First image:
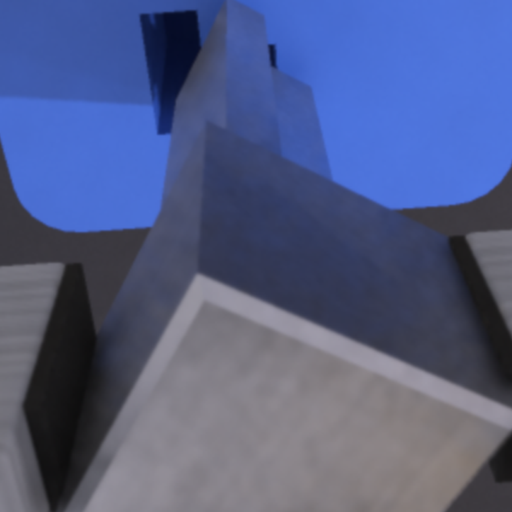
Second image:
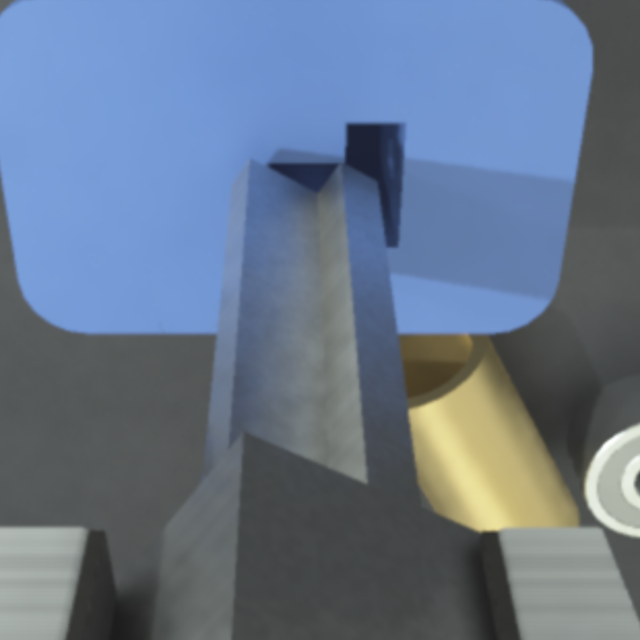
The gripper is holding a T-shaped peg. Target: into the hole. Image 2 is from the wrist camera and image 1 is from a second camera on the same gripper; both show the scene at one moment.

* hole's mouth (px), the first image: (212, 72)
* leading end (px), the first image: (252, 76)
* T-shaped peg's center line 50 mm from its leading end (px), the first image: (262, 216)
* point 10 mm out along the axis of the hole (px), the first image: (212, 100)
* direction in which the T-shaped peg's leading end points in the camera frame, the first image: [-0.02, -0.55, 0.84]
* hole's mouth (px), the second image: (334, 187)
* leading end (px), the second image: (293, 199)
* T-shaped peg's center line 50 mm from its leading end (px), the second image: (293, 440)
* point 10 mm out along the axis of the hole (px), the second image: (337, 215)
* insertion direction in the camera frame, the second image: [0.00, -0.50, 0.87]
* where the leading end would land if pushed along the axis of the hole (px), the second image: (293, 190)
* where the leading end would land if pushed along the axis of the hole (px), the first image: (252, 67)

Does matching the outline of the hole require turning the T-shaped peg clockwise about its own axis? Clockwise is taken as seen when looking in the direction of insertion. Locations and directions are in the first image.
no

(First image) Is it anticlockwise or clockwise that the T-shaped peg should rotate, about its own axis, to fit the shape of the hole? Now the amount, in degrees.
anticlockwise, 31.4°

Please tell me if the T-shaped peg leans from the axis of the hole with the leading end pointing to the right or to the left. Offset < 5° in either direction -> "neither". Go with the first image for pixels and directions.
neither

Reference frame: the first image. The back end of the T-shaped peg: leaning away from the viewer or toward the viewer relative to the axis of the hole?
toward

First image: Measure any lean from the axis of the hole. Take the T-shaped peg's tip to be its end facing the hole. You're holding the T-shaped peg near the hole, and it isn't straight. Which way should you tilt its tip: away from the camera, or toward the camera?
toward

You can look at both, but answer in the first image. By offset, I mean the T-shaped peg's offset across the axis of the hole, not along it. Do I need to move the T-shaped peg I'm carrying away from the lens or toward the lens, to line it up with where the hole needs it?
I need to move it away from the lens.

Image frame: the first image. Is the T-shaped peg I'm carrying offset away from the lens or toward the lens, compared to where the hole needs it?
It's offset toward the lens.
